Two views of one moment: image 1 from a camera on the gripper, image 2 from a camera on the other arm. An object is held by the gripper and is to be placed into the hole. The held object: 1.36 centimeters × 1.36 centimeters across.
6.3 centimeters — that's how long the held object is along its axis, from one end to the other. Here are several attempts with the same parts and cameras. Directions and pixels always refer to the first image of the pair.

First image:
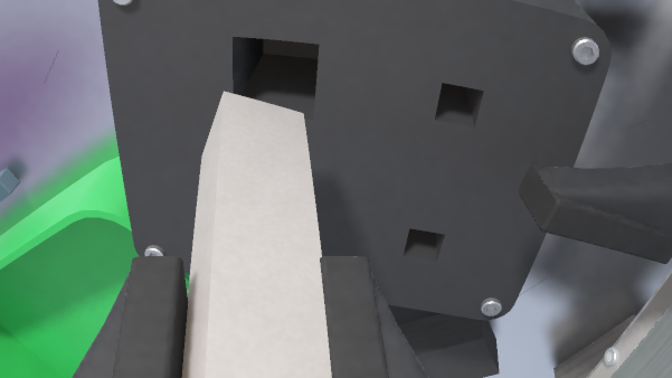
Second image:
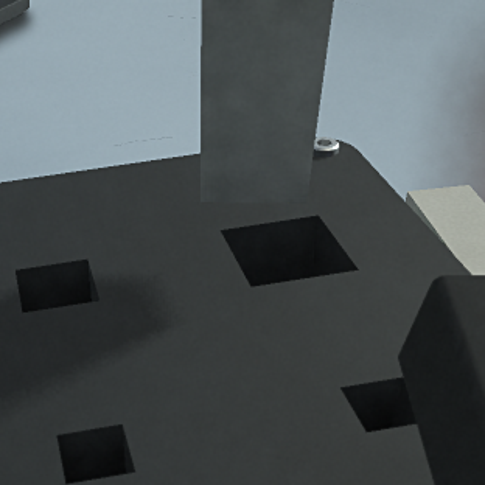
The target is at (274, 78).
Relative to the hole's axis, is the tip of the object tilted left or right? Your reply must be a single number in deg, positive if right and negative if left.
-12
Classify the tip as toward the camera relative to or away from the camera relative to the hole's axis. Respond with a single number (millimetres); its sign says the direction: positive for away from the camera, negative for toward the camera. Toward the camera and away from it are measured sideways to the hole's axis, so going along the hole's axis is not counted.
5
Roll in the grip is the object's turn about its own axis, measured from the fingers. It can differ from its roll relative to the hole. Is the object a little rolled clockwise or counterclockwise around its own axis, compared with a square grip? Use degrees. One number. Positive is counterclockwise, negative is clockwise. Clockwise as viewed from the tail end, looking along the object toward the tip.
-18
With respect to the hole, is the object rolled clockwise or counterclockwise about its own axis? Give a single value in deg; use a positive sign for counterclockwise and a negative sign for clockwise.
-18

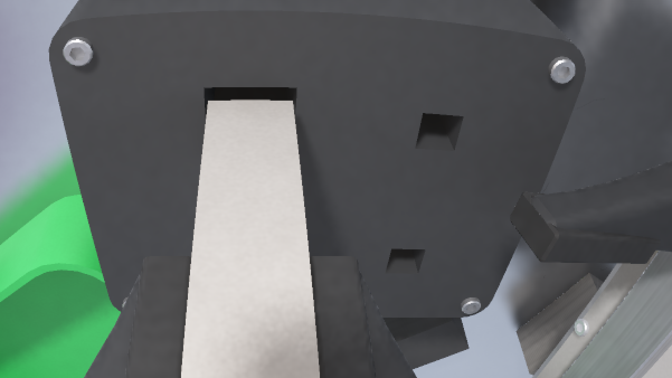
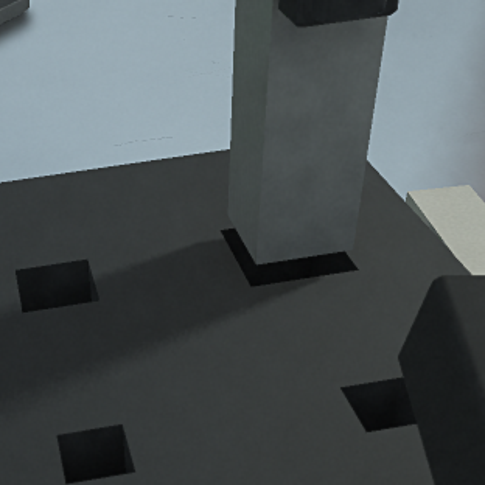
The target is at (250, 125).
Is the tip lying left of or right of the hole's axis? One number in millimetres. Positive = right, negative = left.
0
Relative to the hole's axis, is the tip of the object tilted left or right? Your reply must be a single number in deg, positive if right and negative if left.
0
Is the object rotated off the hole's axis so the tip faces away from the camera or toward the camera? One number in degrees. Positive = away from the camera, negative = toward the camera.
0
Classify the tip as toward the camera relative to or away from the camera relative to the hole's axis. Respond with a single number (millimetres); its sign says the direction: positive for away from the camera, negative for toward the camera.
0
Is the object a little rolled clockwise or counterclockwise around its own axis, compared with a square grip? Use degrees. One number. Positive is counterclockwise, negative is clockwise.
0
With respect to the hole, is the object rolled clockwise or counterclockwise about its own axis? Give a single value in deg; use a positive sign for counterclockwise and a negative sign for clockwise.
0

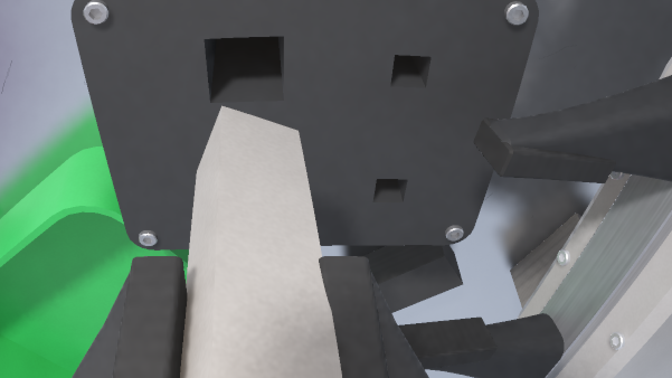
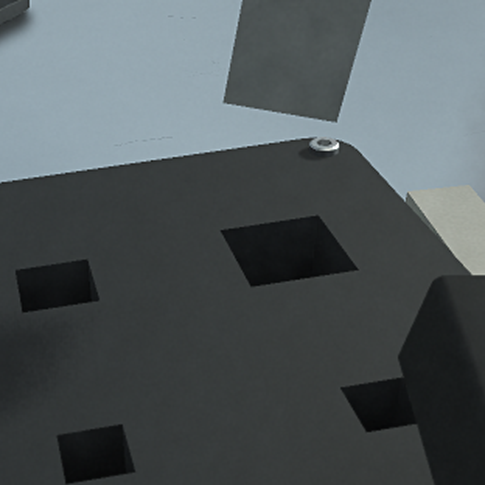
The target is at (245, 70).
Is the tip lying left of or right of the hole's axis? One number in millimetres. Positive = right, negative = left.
0
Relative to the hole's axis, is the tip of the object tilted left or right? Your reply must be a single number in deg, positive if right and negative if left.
-1
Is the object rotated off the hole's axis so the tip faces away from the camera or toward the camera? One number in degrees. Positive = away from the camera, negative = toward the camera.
9
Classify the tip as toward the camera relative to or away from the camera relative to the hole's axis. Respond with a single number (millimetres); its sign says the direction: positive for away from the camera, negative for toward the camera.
2
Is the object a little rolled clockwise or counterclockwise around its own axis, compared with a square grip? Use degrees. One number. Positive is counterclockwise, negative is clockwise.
-21
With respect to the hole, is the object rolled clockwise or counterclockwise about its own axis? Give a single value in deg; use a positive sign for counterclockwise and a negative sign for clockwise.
-23

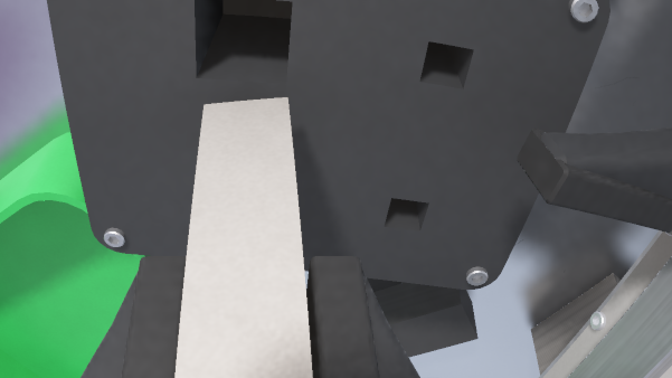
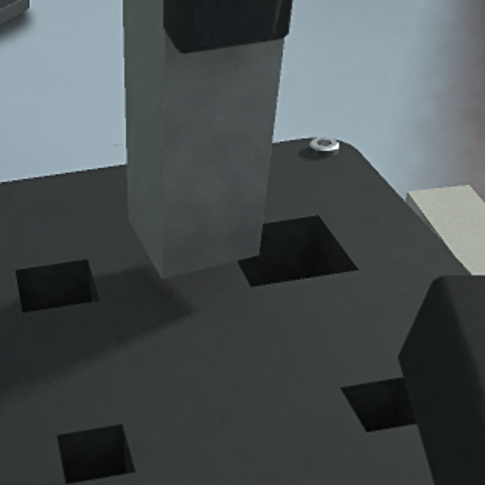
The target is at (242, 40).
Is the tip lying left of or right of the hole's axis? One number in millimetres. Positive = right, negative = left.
5
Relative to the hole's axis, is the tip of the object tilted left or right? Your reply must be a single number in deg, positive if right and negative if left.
-6
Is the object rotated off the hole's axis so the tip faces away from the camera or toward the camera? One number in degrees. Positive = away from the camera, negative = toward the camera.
1
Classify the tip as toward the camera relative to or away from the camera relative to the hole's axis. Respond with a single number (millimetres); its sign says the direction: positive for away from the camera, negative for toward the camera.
14
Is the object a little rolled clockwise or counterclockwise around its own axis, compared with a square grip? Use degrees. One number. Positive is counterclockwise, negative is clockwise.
6
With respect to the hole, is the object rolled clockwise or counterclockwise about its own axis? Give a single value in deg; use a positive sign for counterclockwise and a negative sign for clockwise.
7
